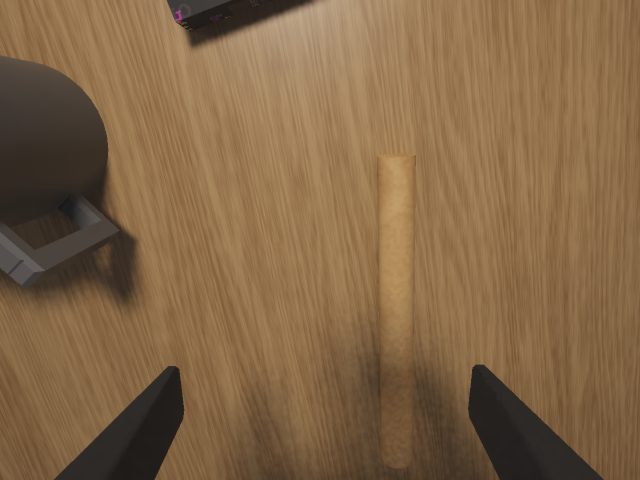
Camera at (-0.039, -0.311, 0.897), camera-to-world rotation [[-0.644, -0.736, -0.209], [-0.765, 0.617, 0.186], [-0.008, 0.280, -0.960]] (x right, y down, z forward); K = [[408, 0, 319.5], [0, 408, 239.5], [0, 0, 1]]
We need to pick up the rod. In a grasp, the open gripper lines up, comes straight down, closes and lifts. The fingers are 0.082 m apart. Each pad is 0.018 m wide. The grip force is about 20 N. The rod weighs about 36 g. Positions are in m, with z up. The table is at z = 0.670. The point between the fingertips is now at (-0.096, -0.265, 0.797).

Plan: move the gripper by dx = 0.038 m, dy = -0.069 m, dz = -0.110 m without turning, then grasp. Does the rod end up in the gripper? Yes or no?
No

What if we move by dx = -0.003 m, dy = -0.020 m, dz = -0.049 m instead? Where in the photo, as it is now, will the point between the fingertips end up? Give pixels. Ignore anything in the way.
(367, 286)

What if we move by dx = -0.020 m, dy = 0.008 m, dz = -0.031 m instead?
(343, 383)

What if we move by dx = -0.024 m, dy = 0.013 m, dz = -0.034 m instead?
(340, 393)

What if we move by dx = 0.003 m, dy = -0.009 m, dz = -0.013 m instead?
(339, 339)

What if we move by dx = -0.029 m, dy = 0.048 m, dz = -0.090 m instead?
(289, 368)

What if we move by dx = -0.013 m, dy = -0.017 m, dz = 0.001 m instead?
(400, 387)

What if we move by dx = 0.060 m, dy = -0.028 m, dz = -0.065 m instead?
(280, 145)
